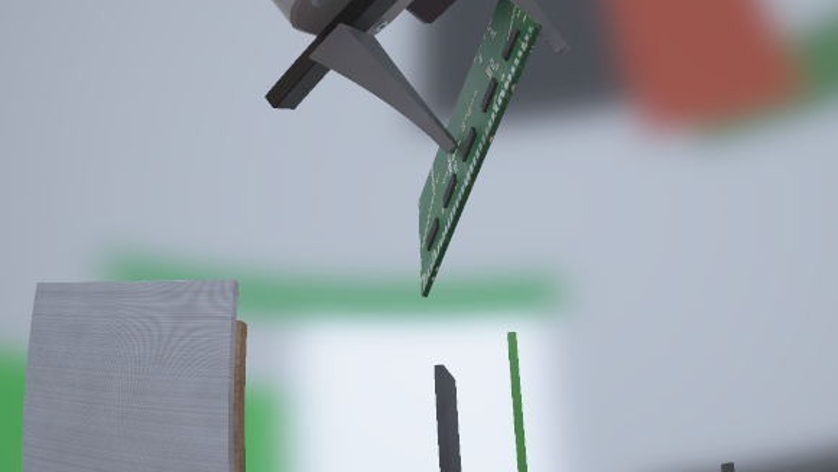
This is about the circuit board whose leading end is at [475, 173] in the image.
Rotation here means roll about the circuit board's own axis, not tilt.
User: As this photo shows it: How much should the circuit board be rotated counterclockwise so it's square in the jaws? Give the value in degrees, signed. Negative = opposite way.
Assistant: -25
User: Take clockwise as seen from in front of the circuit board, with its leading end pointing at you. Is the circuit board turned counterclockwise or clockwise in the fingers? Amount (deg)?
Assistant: counterclockwise, 25 degrees
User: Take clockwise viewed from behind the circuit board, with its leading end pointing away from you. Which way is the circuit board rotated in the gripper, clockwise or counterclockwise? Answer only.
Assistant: clockwise
